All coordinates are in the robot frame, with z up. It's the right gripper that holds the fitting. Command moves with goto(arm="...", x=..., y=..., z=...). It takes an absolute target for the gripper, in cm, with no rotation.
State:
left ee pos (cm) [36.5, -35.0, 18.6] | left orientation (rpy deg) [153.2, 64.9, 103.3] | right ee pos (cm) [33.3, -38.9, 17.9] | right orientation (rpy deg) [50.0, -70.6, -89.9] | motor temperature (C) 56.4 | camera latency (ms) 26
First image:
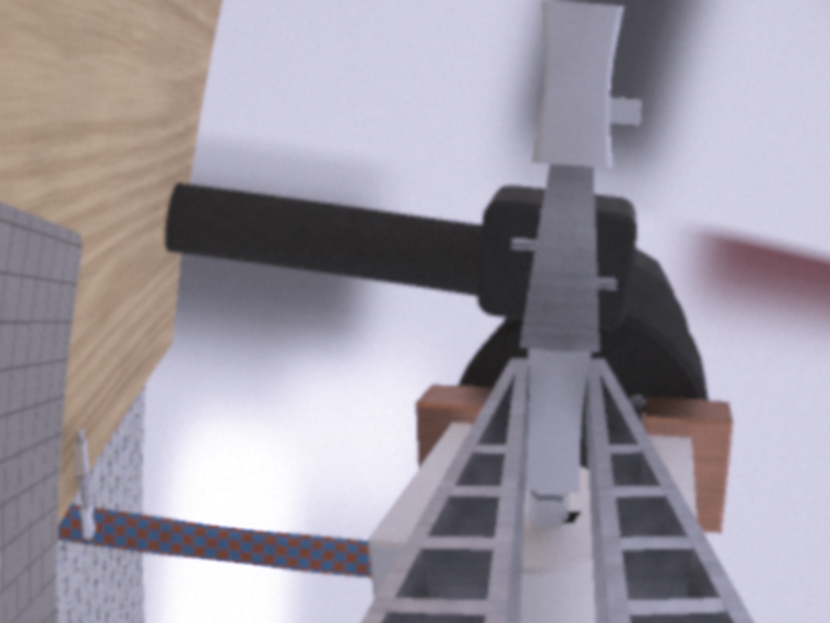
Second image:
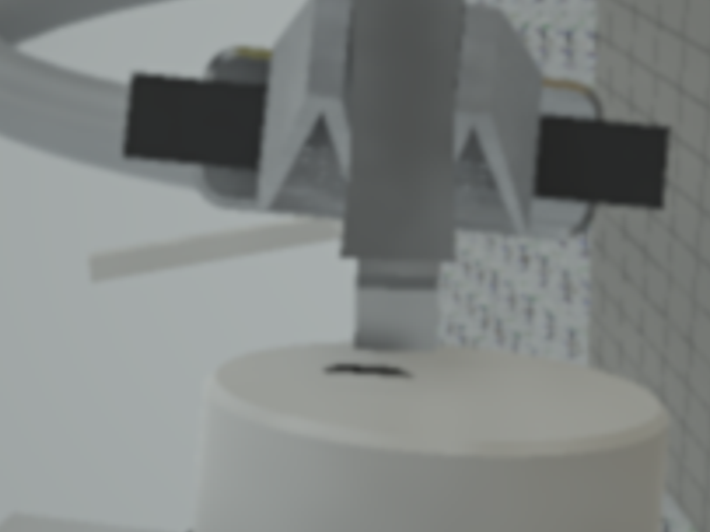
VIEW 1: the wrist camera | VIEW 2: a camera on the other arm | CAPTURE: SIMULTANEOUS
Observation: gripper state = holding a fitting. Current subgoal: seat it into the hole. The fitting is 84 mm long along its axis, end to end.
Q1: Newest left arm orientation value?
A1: [153.2, 64.9, 103.3]
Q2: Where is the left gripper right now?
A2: [36.5, -35.0, 18.6]
